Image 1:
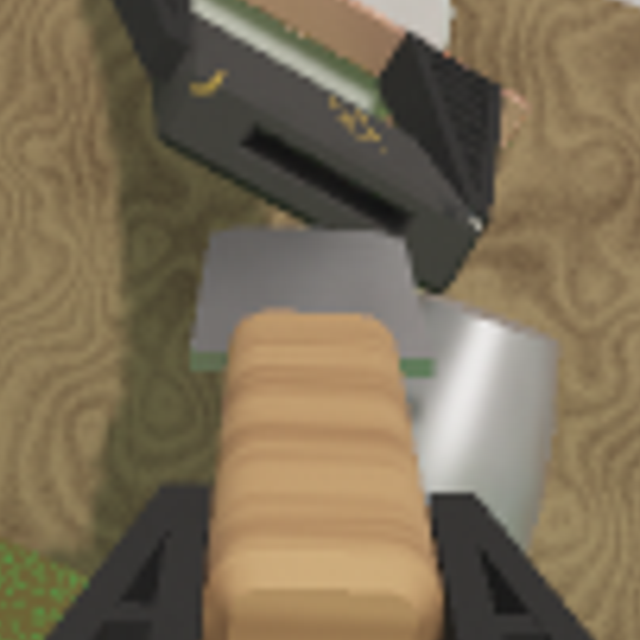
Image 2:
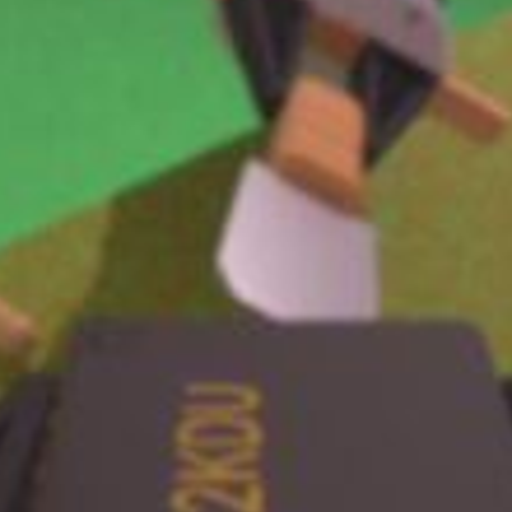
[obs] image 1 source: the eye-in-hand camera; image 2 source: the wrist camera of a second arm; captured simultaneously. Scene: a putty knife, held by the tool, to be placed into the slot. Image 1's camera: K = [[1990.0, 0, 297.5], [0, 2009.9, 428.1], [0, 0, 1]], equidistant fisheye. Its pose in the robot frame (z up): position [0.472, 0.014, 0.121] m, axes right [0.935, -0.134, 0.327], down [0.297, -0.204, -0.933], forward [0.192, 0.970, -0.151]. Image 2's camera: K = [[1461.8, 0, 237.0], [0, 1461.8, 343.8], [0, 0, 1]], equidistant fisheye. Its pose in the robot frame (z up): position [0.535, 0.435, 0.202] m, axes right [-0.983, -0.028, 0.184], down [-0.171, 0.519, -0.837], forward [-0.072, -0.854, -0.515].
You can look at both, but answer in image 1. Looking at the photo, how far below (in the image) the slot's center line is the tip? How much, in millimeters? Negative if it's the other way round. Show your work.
Tip at (306, 231), slot at (327, 183)
Gap along the axis ≈ 18.9 mm
Pushed straight in, it lands at (293, 200)
Its miss has a component of 16.4 px down in the image
Scale that way ≈ 7.06 px/mm
Offset = 16.4 / 7.06 = 2.3 mm
Answer: 2.3

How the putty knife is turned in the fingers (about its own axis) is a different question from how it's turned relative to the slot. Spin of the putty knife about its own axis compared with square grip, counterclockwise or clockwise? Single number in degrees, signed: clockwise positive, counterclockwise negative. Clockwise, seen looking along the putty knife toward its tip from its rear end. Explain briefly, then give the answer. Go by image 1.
Across its tip, its midline runs from (242, 229) to (370, 234)
Square in the fingers, that would run from (242, 229) to (370, 234)
So it's rolled about 0°
Answer: 0

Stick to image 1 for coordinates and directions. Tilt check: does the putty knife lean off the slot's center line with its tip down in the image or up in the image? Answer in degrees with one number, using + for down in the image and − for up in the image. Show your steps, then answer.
Tip at (306, 231)
50 mm back along its center line: (310, 335)
If it were straight, that would be at (350, 341)
The difference has a component of 6.7 px up in the image
At about 9.11 px/mm, that's 6.7 / 9.11 = 0.7 mm
Its rear end leans asin(0.7 / 50) = 1° that way, so its tip points down in the image
Answer: 1

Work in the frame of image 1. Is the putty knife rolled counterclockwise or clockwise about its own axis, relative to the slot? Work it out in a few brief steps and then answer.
Across its tip, its midline runs from (242, 229) to (370, 234)
Matched to the slot, that would run from (250, 199) to (361, 263)
So it's rolled about 28° counterclockwise
Answer: counterclockwise

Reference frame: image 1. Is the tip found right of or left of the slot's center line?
left

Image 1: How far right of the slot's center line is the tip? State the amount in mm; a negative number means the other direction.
-4.8
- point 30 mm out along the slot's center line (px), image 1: (352, 233)
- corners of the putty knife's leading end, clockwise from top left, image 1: (242, 225), (370, 230), (370, 238), (241, 233)
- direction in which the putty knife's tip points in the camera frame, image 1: [0.00, -0.31, 0.95]
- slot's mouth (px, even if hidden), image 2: (272, 358)
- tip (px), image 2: (292, 330)
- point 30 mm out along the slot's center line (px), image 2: (268, 268)
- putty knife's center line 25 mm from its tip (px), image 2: (300, 267)
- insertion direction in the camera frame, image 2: [0.00, 0.40, -0.91]
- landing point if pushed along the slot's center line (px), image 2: (297, 392)

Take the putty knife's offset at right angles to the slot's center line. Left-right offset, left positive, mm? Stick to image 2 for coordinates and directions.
-2.6 mm

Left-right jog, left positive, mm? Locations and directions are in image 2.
2.6 mm
